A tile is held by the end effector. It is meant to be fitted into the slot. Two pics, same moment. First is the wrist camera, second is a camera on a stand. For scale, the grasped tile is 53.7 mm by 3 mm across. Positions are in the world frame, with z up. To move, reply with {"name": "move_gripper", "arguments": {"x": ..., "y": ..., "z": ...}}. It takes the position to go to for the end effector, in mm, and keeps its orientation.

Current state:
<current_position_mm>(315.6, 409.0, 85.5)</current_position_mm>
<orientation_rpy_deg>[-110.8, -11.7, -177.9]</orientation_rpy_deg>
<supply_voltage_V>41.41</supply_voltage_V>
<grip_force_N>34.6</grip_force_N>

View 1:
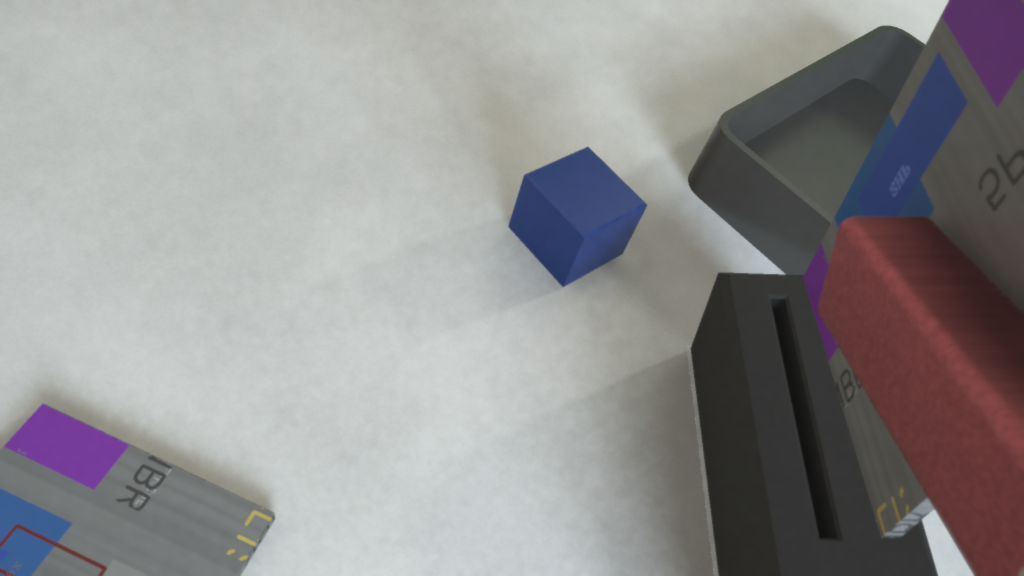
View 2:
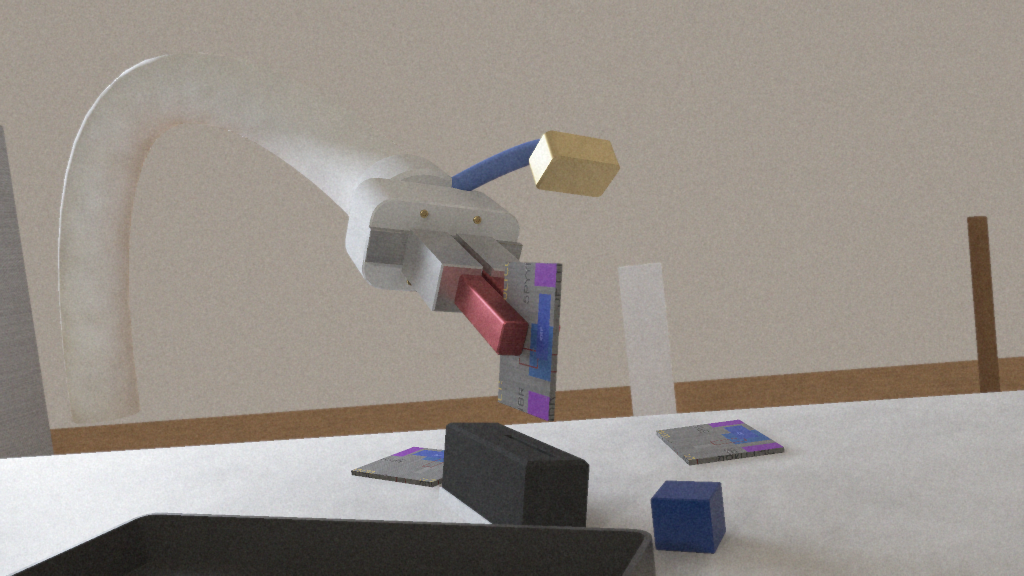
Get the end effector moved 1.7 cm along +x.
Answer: {"name": "move_gripper", "arguments": {"x": 332.6, "y": 409.0, "z": 85.5}}
